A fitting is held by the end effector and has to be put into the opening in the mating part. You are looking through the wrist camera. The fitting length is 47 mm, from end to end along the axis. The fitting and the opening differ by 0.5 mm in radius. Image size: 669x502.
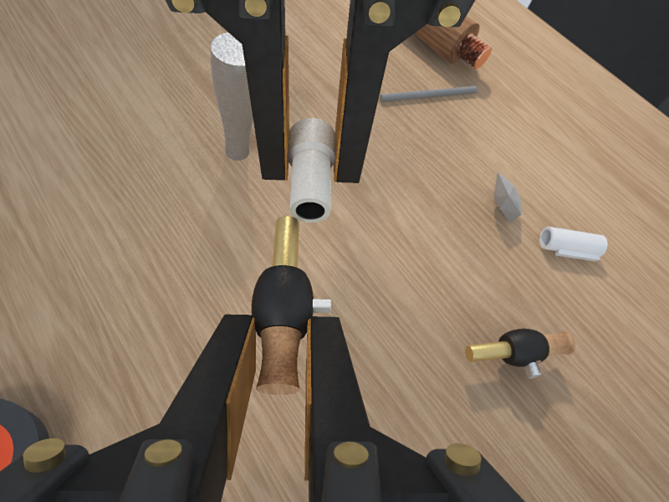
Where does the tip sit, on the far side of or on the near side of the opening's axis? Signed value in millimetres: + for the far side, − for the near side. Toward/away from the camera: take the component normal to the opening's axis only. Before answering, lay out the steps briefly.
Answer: Tip at [287, 222], opening at [310, 211]
Gap along the axis ≈ 2.6 mm
Pushed straight in, it lands at [287, 215]
Its miss has a component of 5.1 px to the far side
Scale that way ≈ 2.05 px/mm
Offset = 5.1 / 2.05 = 2.5 mm
Answer: 2.5

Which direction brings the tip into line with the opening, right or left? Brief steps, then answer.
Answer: Tip at [287, 222], opening at [310, 211]
Gap along the axis ≈ 2.6 mm
Pushed straight in, it lands at [287, 215]
Its miss has a component of 22.2 px left
Scale that way ≈ 3.47 px/mm
Offset = 22.2 / 3.47 = 6.4 mm
Answer: Right
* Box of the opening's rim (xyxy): [296, 202, 323, 219]
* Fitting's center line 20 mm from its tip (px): [283, 284]
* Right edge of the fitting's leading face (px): [299, 223]
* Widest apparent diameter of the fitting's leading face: 24 px
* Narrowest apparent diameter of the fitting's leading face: 14 px
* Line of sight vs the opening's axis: 53°
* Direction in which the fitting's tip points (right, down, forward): [0.00, -0.85, 0.52]
